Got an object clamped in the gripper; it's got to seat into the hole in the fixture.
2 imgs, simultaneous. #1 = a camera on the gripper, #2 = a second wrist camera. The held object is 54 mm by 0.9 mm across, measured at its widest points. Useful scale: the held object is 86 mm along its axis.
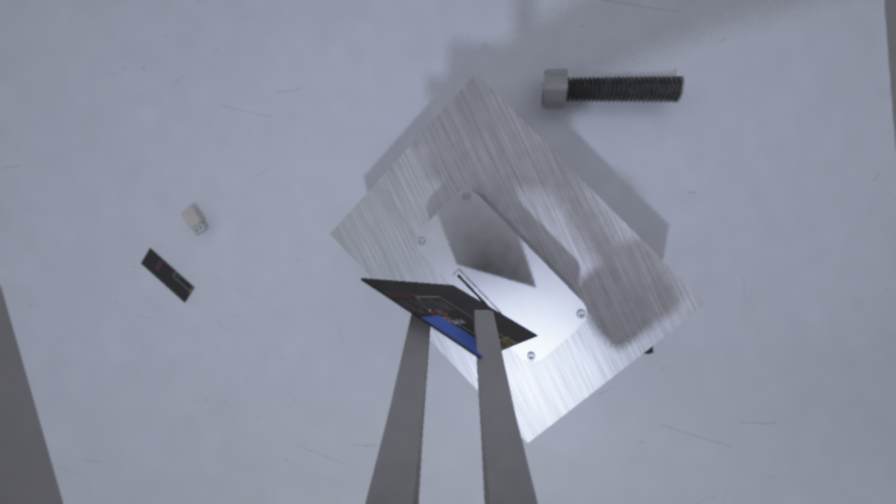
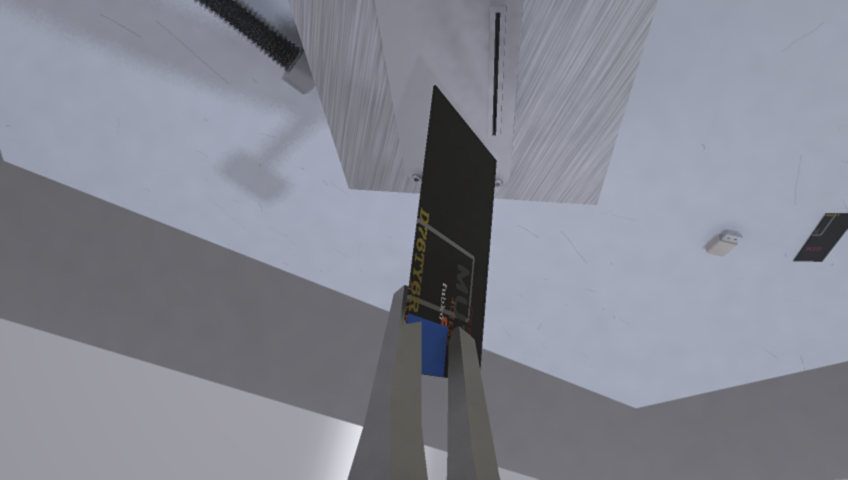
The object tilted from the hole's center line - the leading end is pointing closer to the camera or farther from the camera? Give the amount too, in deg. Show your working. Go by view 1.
Leading end at x=493, y=309
50 mm back along its center line: x=456, y=312
If it were straight, that would be at x=483, y=341
The difference has a component of 15.9 px closer to the camera
At about 2.26 px/mm, that's 15.9 / 2.26 = 7.0 mm
Its rear end leans asin(7.0 / 50) = 8° that way, so its leading end points farther from the camera
Answer: farther, 8 degrees
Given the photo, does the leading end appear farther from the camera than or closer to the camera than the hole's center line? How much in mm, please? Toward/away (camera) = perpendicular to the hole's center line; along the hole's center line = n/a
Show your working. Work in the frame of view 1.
View 1: leading end at x=493, y=309, hole at x=489, y=307
View 2: leading end at x=469, y=127, hole at x=495, y=81
Let g be the gap along the axis, d the offset away from view 1's camera, and s the offset to the right in view 1
s ≈ 2.5 mm
In view 1 it looks 0.1 mm out along the axis: 0.28 g + 0.96 d - 0.02 s = 0.1
In view 2 it looks 16.3 mm out along the axis: 0.6 g - 0.43 d - 0.68 s = 16.3
Solving: g = 24.9 mm, d = -7.1 mm
Answer: closer, 7.1 mm
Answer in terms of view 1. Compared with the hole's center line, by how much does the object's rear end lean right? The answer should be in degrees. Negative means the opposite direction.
-17
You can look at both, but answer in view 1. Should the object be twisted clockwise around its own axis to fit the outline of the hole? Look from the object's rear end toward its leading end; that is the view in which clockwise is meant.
yes
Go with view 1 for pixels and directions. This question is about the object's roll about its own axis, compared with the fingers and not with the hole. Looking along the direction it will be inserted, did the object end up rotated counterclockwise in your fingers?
No
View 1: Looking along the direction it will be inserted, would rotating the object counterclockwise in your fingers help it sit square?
Yes
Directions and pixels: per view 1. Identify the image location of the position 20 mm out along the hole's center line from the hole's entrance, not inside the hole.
x=485, y=317
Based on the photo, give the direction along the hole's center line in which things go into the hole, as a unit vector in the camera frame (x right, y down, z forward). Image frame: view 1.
[0.19, -0.13, 0.97]
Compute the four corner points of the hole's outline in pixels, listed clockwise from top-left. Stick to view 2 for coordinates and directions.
x=495, y=14, x=500, y=14, x=496, y=134, x=492, y=134
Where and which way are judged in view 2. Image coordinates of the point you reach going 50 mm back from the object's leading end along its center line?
x=455, y=263
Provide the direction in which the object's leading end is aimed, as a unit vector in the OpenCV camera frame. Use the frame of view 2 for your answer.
[0.11, -0.95, 0.28]
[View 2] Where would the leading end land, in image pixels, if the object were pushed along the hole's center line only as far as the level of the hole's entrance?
x=476, y=83
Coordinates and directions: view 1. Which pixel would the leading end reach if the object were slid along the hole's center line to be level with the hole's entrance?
x=496, y=298
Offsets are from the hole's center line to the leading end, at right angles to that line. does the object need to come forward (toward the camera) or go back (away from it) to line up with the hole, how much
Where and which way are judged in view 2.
forward, 1.8 mm
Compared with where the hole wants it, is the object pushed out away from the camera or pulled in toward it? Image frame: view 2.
Pushed out
